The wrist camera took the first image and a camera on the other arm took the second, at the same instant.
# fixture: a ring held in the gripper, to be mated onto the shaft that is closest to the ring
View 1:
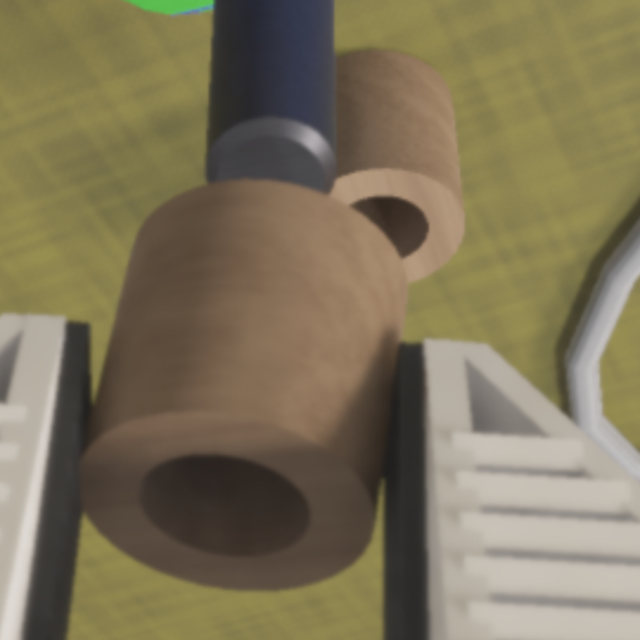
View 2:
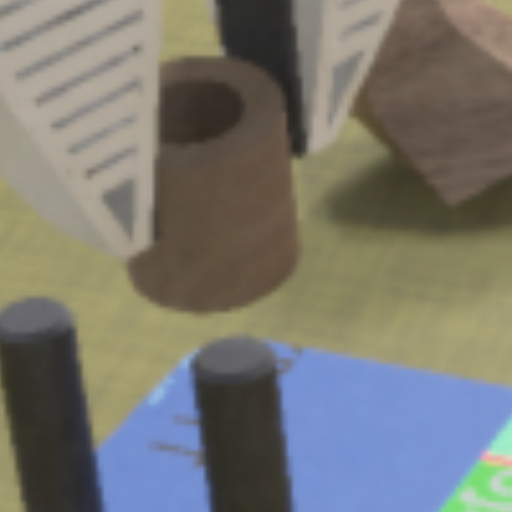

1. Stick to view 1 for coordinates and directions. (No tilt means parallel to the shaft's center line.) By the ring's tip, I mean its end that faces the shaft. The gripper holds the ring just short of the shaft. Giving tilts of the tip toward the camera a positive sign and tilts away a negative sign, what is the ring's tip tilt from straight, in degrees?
+7°
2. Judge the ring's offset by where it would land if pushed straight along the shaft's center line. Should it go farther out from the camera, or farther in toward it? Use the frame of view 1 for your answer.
Farther out from the camera, 1.0 mm.
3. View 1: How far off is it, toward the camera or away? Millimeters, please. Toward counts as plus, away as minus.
+1.0 mm
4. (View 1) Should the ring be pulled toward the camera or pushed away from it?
pushed
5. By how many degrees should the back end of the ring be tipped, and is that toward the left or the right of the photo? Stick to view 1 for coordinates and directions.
8°, toward the right.
